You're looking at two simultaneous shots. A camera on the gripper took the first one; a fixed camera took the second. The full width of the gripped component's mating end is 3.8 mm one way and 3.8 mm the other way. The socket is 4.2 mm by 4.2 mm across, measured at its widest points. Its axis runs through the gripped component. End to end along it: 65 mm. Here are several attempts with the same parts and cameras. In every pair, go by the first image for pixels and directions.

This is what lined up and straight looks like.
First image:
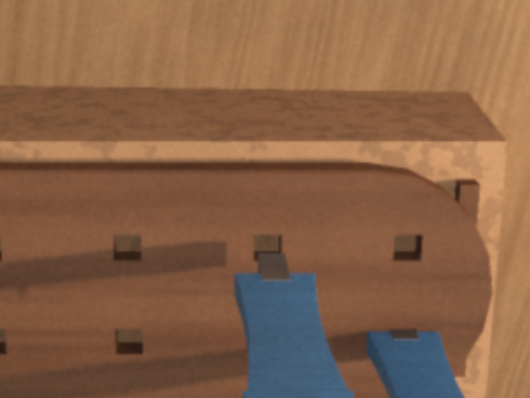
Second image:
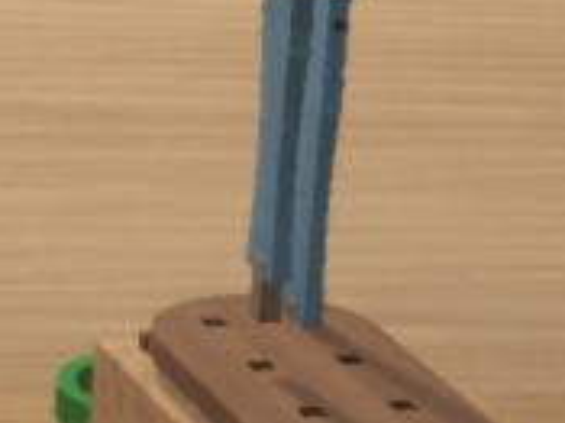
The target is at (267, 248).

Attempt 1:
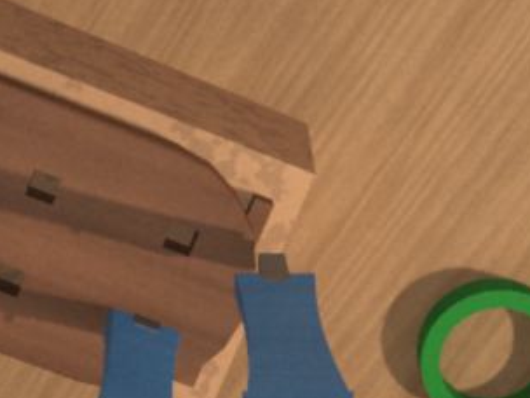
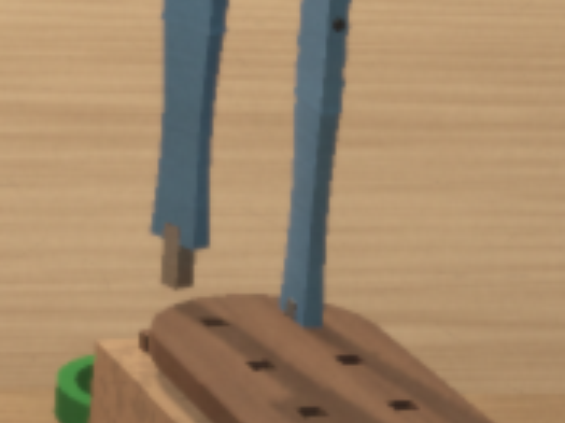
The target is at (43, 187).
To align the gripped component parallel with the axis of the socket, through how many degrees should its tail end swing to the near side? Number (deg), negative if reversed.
0.0
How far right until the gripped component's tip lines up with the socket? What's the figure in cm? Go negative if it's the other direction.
-3.34
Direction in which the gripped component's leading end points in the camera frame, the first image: [0.00, -0.30, 0.95]

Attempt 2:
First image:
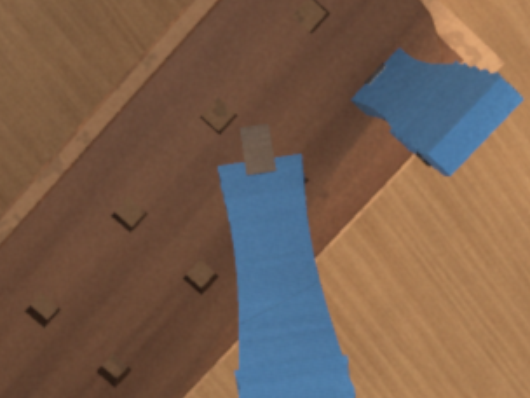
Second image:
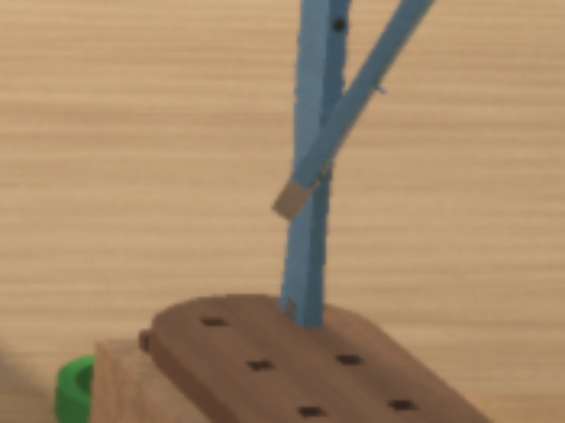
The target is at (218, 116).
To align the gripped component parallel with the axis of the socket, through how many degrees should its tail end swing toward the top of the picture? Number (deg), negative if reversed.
27.1
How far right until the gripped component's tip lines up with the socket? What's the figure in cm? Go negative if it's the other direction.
-0.42
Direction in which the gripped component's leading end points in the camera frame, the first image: [-0.04, -0.62, 0.78]

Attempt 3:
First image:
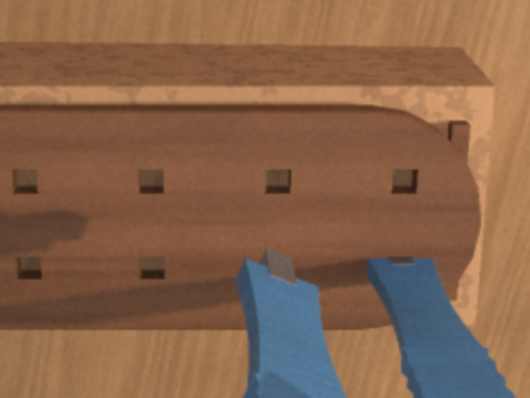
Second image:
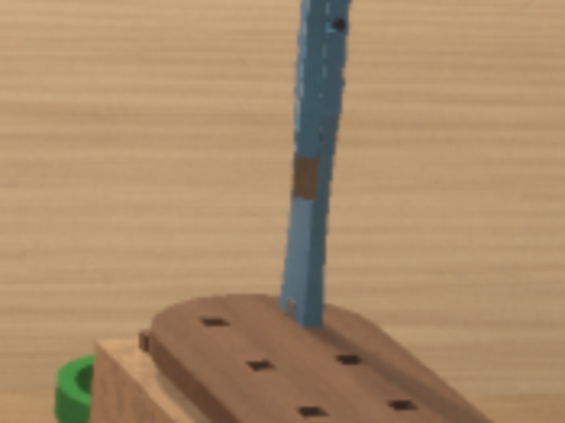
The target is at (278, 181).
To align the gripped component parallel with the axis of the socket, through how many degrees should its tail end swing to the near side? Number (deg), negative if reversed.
-0.5
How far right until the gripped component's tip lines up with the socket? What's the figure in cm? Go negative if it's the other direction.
0.35
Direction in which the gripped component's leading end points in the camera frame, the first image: [0.00, -0.30, 0.95]

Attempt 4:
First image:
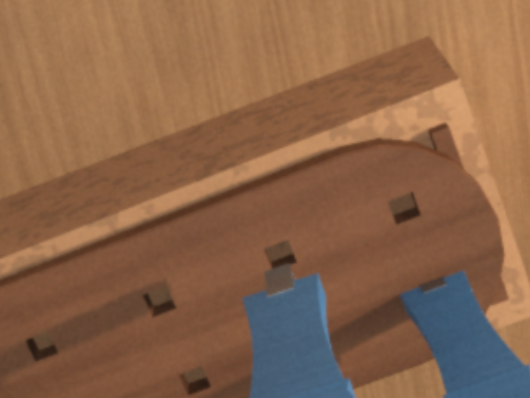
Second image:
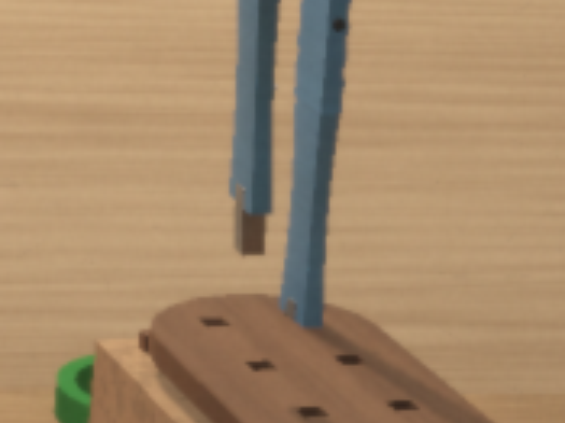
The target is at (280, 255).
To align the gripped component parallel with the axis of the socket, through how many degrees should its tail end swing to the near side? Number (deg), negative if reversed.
-2.3
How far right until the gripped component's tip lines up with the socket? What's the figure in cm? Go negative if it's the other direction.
0.06
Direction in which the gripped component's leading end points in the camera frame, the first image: [0.03, -0.27, 0.96]

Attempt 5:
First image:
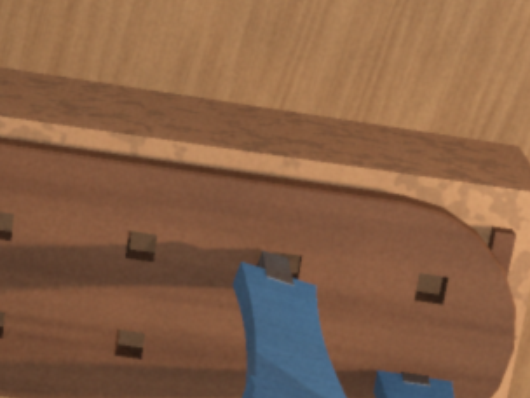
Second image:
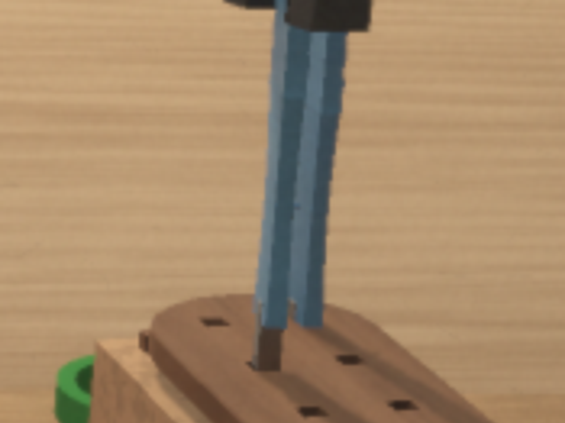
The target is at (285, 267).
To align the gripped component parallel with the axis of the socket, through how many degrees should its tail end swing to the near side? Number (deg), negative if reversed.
2.8
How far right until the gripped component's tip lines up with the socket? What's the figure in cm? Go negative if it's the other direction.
0.21
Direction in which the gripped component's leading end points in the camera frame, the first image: [0.00, -0.30, 0.95]
